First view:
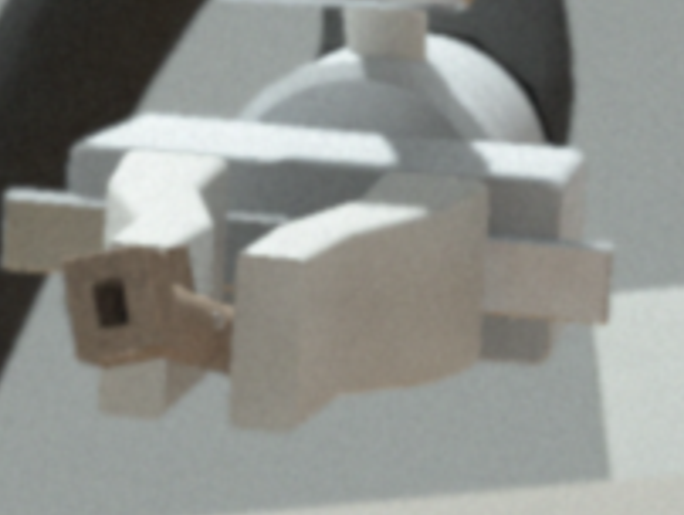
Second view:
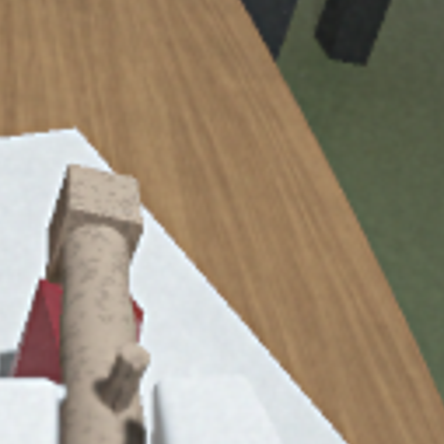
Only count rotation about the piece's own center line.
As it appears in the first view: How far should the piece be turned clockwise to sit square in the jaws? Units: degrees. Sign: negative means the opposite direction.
16
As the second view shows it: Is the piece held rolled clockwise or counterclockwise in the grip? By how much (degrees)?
clockwise, 16°
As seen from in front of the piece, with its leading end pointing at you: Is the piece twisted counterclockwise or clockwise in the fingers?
counterclockwise
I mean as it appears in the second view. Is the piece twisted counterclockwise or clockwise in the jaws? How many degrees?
clockwise, 16°
